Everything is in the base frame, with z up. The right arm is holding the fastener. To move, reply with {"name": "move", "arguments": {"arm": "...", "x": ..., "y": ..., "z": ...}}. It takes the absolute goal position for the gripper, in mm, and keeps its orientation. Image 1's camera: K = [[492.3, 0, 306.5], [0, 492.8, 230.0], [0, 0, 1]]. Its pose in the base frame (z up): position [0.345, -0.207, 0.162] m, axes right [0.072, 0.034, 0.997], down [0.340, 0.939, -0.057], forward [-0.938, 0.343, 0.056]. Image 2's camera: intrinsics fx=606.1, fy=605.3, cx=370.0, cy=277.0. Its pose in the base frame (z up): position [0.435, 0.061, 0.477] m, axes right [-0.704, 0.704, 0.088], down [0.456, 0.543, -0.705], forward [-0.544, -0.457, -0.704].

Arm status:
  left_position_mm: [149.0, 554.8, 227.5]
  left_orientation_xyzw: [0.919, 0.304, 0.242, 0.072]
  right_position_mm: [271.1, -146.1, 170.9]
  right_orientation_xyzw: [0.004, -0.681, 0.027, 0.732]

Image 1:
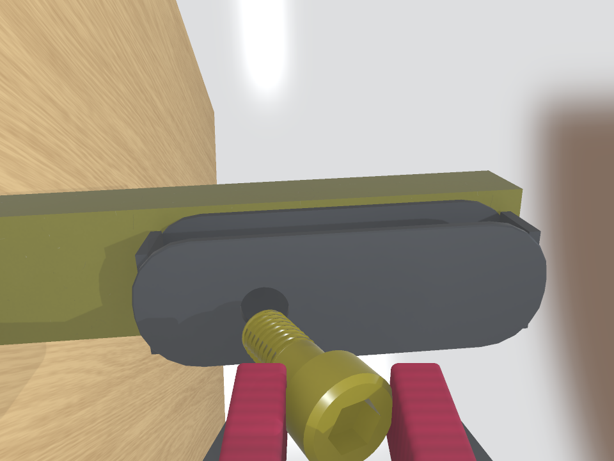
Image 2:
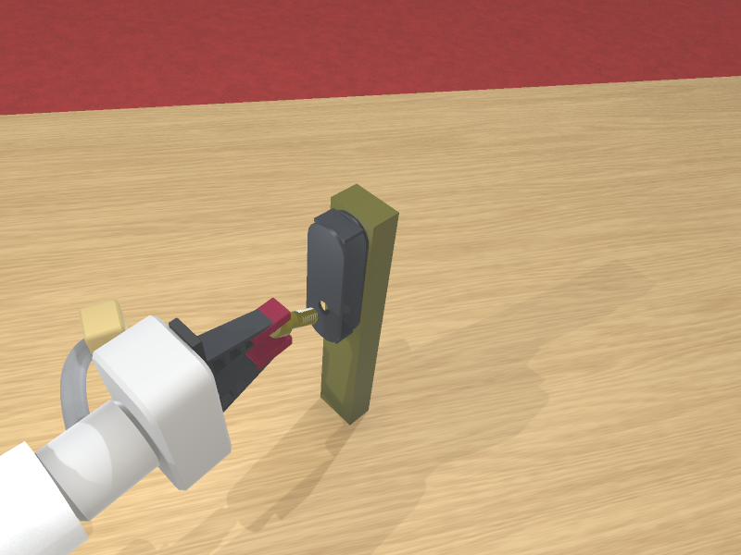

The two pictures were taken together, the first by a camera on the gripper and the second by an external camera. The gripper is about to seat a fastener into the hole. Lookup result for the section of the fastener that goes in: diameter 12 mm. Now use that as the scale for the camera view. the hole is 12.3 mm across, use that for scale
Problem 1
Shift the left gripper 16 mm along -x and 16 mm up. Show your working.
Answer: Now at [149.0, 554.8, 227.5]
Move by [-16.0, 0.0, 16.0]
x: 149.0 - 16.0 = 133.0
y: 554.8 + 0.0 = 554.8
z: 227.5 + 16.0 = 243.5
Final answer: {"name": "move", "arguments": {"arm": "left", "x": 133.0, "y": 554.8, "z": 243.5}}
